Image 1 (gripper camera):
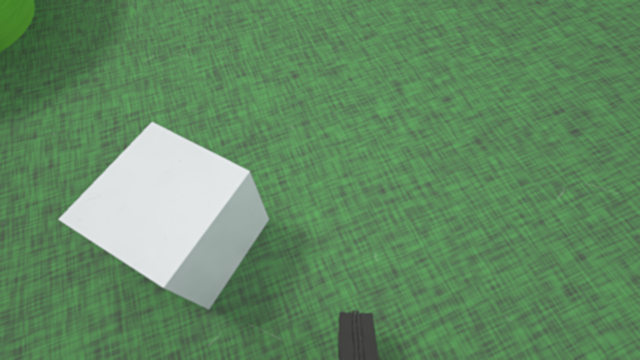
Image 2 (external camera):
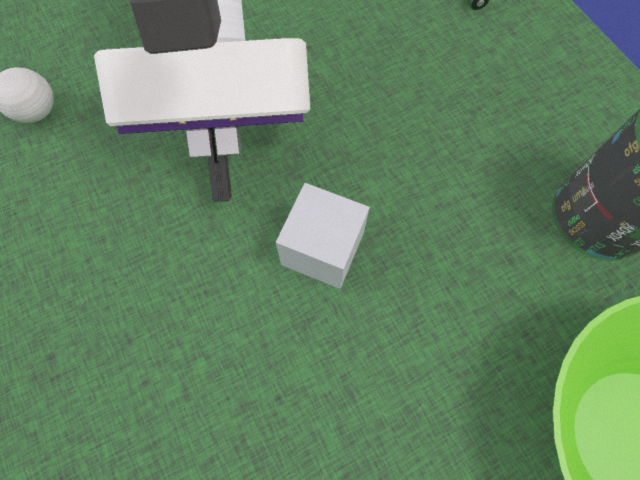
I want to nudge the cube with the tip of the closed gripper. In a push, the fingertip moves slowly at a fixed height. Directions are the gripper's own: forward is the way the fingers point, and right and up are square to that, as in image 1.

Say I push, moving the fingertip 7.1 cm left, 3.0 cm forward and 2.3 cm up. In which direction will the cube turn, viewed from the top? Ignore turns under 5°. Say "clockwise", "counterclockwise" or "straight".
straight

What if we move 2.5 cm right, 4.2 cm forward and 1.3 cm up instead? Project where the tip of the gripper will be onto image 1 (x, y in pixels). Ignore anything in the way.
(404, 234)

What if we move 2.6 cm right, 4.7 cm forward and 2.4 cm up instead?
(406, 208)

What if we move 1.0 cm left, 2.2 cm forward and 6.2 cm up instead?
(332, 149)

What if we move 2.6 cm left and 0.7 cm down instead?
(286, 334)

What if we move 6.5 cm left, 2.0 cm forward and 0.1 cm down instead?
(201, 284)
